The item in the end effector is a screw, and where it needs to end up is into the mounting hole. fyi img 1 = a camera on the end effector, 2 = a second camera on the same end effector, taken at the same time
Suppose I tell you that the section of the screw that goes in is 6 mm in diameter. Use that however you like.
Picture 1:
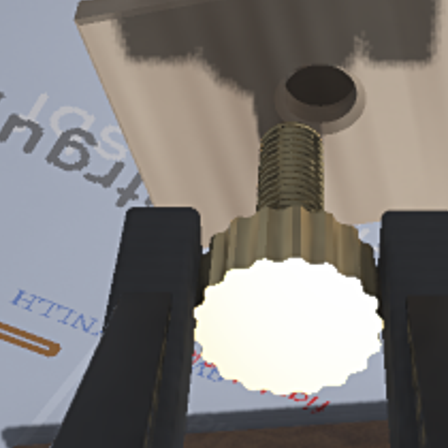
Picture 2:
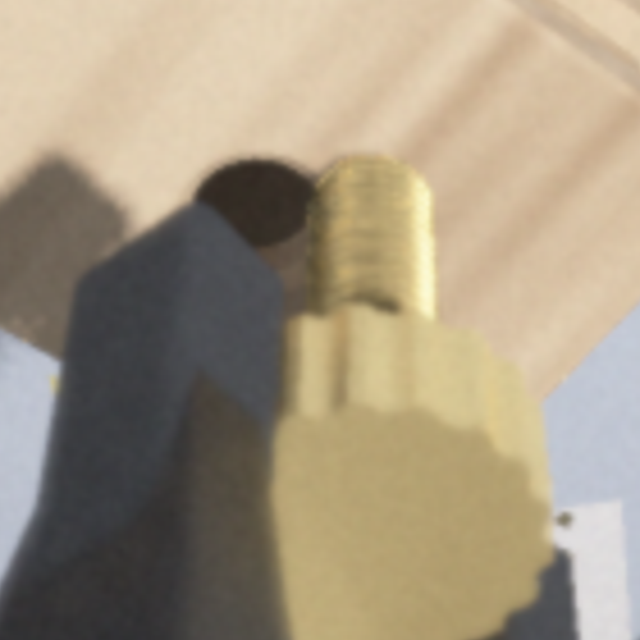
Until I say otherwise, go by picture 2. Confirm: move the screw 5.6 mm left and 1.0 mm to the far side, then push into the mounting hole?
Not yet. Tilt the screw's rear end 4° right and 3° to the near side, pivoting on its leading end. Then make that move, and guide it straight in.
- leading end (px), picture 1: [291, 146]
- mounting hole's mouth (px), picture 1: [320, 100]
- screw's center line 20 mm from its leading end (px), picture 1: [288, 296]
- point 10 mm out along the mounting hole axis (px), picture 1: [321, 175]
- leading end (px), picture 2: [371, 203]
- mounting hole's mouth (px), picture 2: [255, 226]
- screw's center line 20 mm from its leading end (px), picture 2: [371, 481]
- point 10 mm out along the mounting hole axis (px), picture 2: [260, 344]
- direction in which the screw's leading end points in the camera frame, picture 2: [0.00, -0.61, 0.79]
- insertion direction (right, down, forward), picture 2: [-0.07, -0.57, 0.82]
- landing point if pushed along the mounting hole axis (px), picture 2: [371, 198]
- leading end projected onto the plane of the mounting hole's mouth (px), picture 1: [291, 143]
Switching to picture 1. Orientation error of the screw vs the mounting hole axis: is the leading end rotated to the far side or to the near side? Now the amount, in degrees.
far side, 5°
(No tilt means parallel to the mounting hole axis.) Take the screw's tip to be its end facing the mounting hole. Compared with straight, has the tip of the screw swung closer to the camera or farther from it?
farther
